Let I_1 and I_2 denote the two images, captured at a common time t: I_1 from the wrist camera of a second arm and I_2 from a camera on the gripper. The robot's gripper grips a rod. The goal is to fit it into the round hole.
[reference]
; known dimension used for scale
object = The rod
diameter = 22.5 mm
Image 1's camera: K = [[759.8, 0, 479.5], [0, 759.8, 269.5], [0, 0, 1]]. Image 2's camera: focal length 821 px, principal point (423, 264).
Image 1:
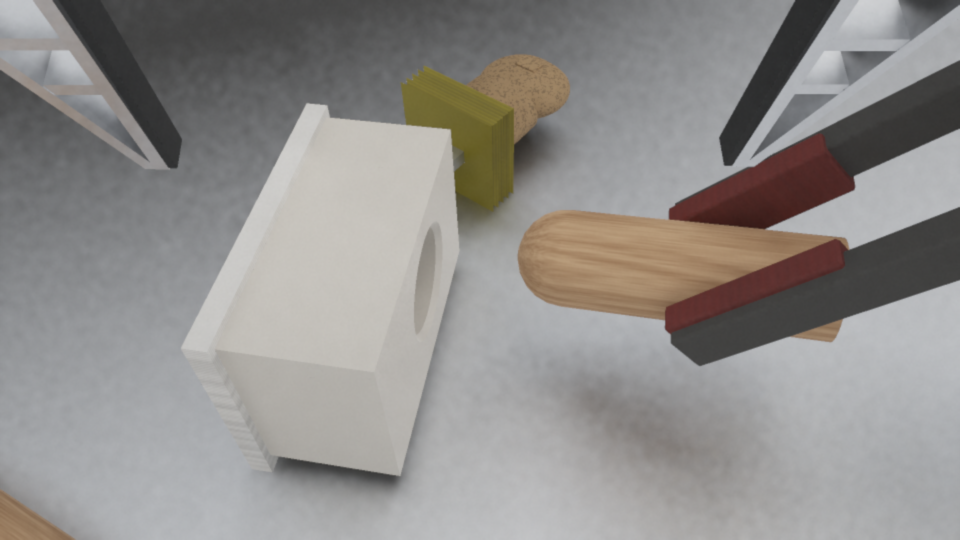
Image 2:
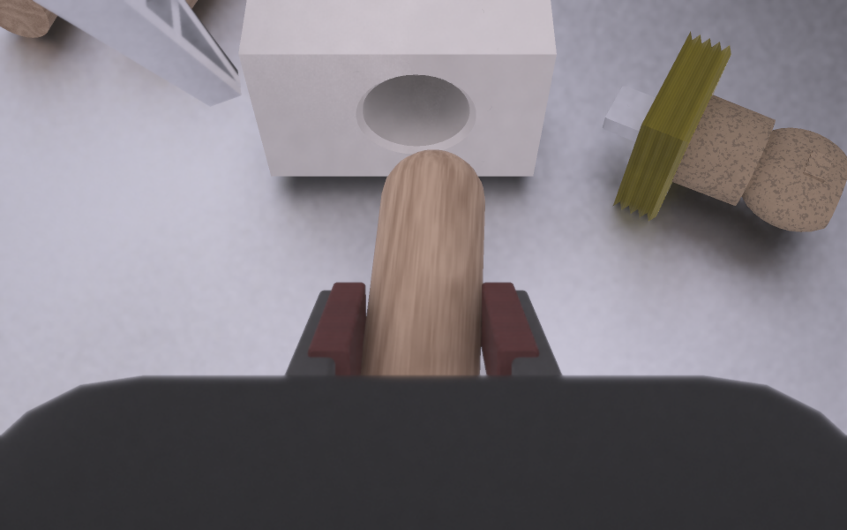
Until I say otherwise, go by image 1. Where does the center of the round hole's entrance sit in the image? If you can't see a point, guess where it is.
(429, 281)
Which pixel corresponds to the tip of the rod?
(519, 252)
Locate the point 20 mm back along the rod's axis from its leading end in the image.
(605, 262)
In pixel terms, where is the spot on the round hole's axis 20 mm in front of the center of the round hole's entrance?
(510, 291)
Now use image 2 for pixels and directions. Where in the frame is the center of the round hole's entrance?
(416, 117)
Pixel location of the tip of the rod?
(436, 163)
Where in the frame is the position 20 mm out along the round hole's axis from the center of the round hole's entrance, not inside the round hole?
(415, 183)
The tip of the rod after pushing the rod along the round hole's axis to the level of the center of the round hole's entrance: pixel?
(435, 91)
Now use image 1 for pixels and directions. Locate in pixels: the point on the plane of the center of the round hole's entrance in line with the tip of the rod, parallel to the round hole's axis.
(430, 242)
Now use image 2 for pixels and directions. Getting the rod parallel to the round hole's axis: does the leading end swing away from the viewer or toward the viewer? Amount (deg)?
5° toward
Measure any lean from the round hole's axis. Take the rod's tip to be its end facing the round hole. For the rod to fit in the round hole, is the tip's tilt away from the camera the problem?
Yes
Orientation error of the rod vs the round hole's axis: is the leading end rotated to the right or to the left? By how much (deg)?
4° right
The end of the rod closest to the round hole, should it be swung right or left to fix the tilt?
It should be swung left.
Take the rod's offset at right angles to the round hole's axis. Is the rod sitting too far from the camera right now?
No
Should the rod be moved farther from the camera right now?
Yes
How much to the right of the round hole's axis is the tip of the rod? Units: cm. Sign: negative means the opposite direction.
0.5
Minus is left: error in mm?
5 mm
